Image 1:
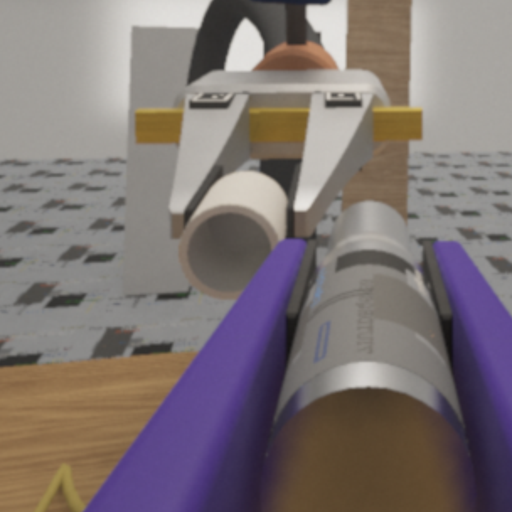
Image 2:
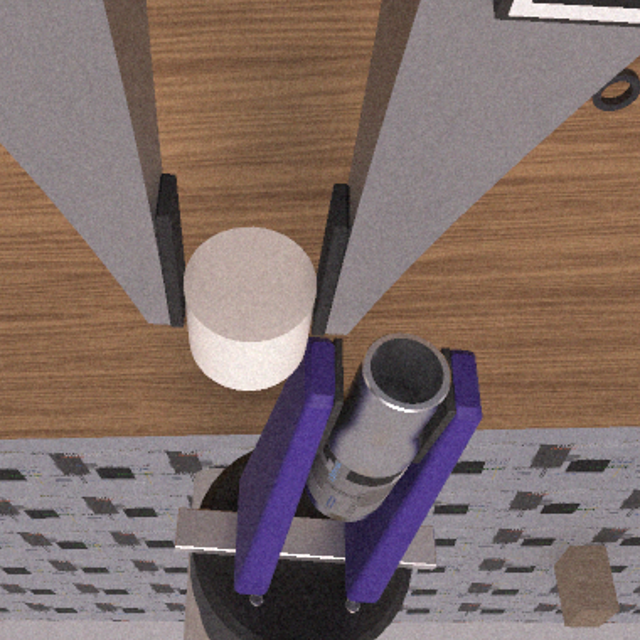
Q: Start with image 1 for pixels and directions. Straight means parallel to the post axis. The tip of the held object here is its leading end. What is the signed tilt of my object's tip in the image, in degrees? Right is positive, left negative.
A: 5°
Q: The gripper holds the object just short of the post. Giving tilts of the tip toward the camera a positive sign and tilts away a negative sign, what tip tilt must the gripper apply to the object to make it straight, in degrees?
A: +3°
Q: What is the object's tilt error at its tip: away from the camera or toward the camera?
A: The tip is off by 3° away from the camera.
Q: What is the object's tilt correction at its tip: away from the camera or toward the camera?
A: The tip needs 3° toward the camera.
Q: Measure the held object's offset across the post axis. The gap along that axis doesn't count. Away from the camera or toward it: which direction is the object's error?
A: Away from the camera.
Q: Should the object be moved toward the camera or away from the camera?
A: toward the camera
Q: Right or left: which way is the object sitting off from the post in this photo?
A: left
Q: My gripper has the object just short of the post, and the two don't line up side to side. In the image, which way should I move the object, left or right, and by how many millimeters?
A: Right, 31.1 mm
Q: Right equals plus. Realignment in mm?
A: 31.1 mm
